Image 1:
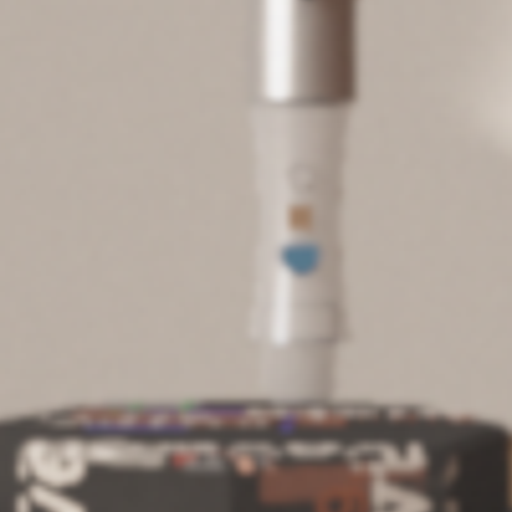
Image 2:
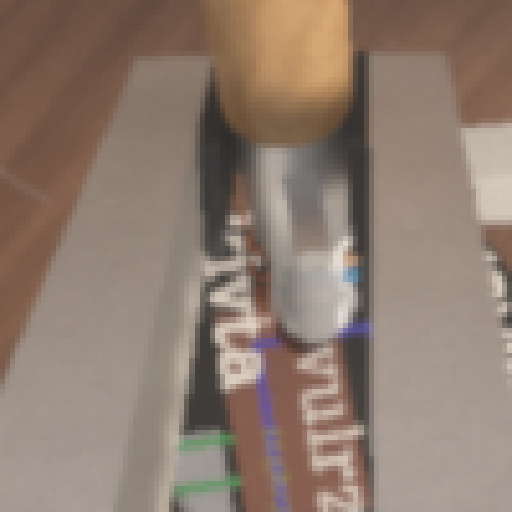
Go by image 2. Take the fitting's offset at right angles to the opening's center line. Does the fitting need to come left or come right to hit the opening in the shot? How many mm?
Left, 1.2 mm

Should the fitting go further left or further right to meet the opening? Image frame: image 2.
left
